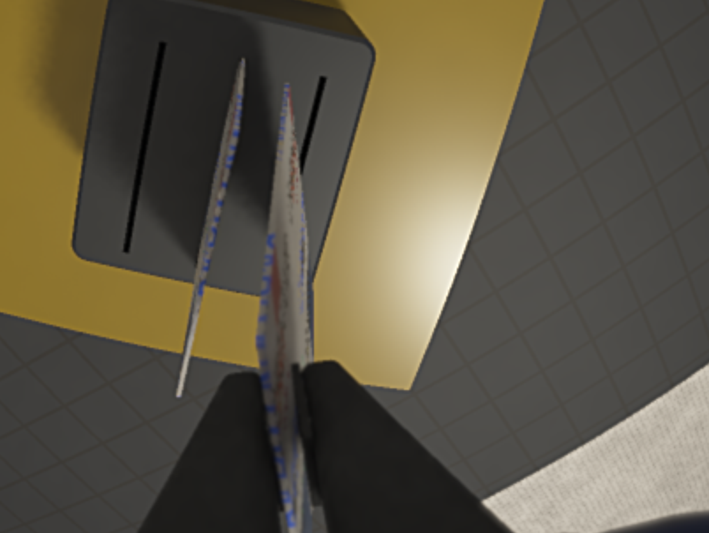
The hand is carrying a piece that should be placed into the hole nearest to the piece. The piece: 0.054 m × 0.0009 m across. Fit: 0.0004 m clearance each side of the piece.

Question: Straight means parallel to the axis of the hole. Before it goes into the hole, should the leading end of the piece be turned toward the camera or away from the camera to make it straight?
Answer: away
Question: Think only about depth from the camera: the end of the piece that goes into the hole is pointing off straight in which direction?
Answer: Toward the camera
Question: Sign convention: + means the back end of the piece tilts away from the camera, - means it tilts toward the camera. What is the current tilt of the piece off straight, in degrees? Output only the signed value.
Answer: +2.5
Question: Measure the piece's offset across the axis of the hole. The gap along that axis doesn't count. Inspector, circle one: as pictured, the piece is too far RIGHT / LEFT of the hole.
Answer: Right
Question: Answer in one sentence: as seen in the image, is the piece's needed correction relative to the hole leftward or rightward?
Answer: Its needed correction is leftward.
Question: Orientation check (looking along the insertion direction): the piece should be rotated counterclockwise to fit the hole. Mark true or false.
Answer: False
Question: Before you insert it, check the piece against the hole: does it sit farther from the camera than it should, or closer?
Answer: Closer
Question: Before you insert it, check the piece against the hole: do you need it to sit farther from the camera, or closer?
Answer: Farther
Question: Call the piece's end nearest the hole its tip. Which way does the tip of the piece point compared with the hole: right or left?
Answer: Right
